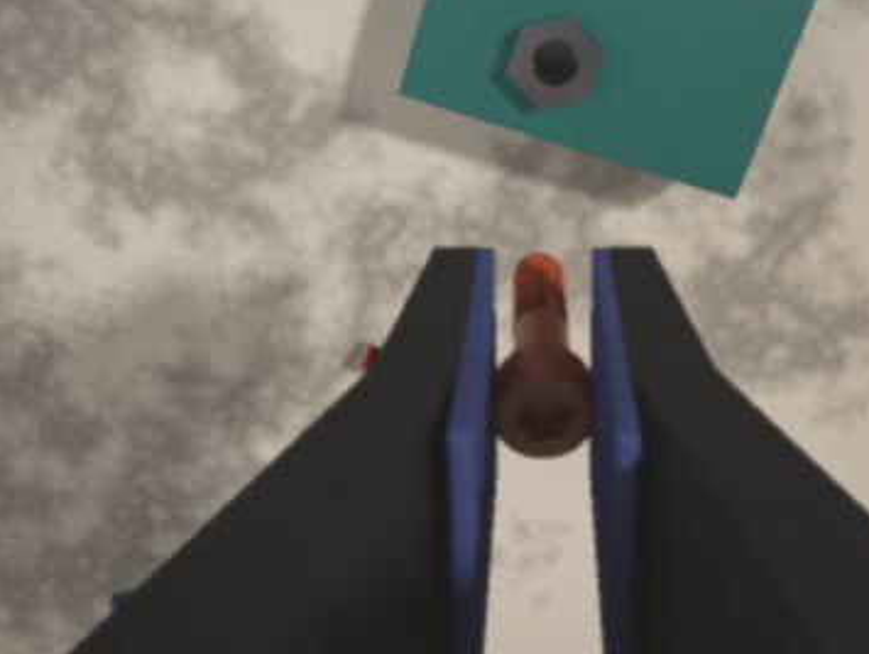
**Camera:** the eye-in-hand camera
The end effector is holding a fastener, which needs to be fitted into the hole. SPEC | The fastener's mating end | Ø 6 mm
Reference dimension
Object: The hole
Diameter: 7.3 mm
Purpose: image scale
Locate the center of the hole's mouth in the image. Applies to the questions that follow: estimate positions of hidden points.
(555, 63)
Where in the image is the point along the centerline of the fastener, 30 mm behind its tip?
(543, 407)
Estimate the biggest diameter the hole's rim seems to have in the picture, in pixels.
48 px
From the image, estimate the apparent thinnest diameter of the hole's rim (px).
47 px
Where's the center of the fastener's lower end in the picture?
(538, 274)
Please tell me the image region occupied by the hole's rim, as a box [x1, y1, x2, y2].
[531, 39, 579, 86]
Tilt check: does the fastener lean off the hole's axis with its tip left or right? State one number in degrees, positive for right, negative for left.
-0.6
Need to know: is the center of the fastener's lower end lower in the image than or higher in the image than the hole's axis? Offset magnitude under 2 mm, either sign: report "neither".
lower
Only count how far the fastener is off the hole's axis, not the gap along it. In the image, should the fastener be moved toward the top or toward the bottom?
Top
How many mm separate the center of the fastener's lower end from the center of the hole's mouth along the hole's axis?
Unclear from nearly end-on: about 35 to 51 mm. A side view would help.
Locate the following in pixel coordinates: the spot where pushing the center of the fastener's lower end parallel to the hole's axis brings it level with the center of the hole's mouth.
(537, 175)
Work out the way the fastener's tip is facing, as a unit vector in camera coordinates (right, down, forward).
[-0.02, -0.28, 0.96]
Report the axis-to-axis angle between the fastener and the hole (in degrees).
0.7°
